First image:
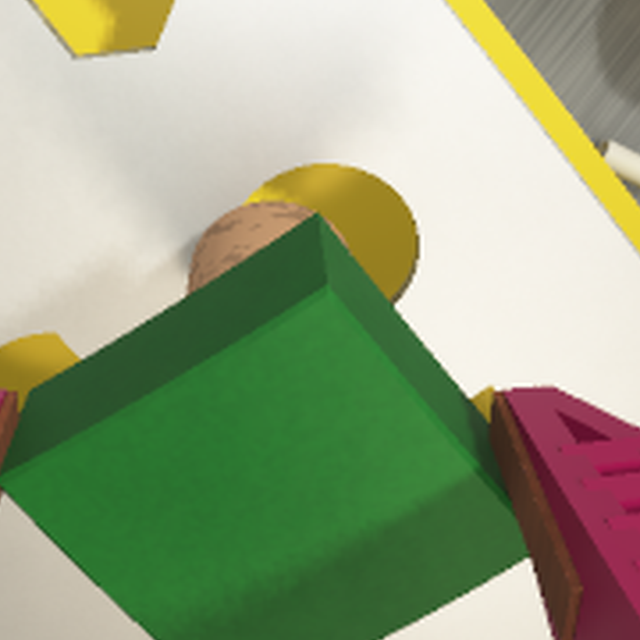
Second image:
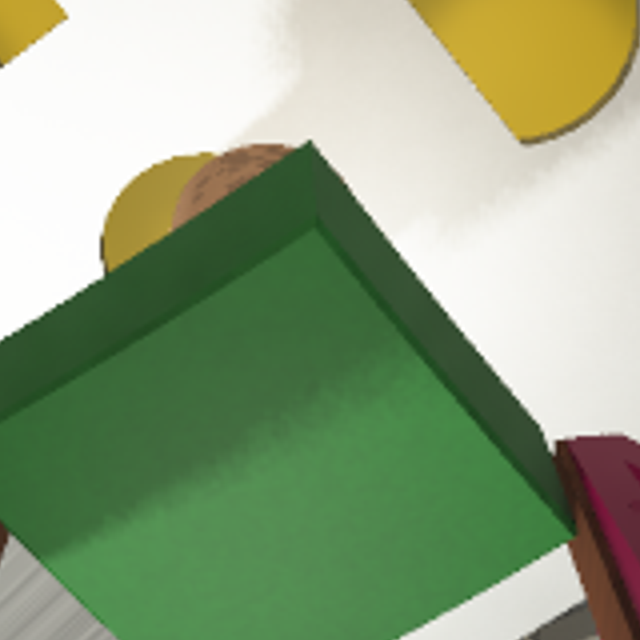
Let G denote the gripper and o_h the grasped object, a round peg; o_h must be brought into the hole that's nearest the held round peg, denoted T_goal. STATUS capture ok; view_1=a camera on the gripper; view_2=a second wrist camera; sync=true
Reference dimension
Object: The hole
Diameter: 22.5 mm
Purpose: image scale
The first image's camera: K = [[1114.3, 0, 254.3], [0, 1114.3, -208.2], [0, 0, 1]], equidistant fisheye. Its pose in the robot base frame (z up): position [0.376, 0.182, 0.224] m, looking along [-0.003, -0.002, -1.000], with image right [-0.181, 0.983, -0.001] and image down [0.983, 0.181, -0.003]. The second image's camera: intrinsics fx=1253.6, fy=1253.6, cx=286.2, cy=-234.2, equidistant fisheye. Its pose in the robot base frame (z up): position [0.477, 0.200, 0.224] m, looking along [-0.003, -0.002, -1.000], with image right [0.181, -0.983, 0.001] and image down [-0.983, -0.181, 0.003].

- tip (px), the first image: [272, 275]
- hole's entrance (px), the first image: [323, 252]
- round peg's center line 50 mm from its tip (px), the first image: [276, 528]
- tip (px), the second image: [266, 231]
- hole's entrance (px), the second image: [208, 254]
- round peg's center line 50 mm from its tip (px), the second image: [261, 509]
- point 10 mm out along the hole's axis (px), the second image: [202, 293]
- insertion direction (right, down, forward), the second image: [0.00, 0.00, 1.00]
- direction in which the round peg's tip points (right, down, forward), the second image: [-0.01, -0.02, 1.00]
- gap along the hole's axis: 0 mm
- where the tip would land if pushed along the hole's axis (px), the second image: [266, 230]
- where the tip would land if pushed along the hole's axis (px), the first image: [272, 274]

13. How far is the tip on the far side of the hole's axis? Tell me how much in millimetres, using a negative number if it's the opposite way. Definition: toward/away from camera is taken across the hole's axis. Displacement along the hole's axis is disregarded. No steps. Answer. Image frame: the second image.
-3

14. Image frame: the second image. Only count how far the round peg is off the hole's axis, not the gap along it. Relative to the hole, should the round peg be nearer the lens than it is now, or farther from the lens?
Farther

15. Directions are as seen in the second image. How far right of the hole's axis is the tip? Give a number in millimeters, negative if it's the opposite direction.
+6

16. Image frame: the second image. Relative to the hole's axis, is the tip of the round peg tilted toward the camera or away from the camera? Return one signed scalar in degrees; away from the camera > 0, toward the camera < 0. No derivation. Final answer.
-1

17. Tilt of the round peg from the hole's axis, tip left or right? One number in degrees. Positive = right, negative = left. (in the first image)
0
